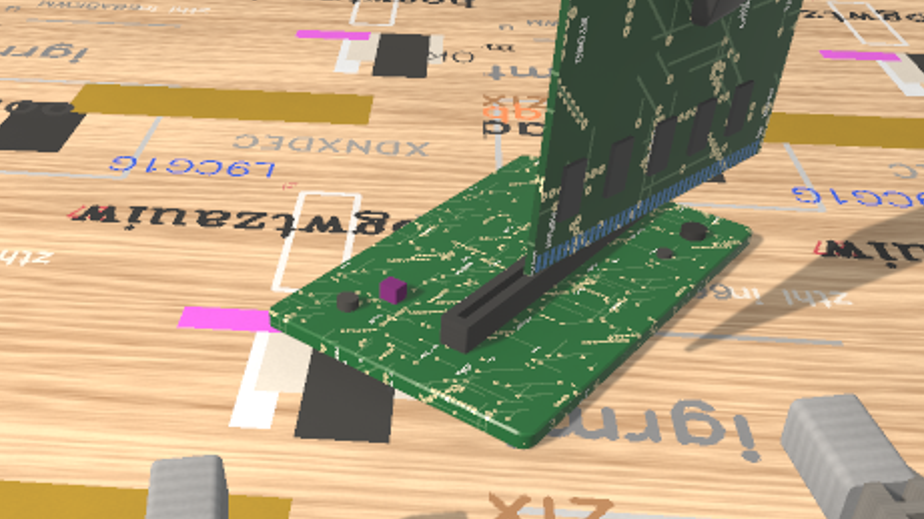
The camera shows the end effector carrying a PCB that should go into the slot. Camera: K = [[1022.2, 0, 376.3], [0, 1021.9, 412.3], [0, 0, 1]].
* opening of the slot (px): (558, 245)
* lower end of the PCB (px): (653, 207)
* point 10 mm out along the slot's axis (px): (563, 207)
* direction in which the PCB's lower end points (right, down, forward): [-0.03, 0.77, 0.64]
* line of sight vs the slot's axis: 61°
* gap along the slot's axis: 24 mm
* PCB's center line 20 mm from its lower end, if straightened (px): (672, 114)
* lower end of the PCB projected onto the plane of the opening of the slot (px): (634, 303)
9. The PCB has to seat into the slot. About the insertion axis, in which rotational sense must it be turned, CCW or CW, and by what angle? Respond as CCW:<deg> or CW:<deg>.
CCW:8
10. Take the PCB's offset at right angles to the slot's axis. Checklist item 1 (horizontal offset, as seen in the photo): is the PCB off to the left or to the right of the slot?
Right
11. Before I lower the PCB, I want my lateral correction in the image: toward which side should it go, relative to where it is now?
The left.
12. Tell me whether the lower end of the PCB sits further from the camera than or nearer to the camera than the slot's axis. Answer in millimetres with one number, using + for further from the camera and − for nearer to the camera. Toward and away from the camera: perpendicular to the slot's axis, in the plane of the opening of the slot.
-22
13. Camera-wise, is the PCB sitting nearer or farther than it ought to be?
nearer
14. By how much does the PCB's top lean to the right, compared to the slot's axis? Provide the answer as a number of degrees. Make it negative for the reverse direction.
1
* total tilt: 1°
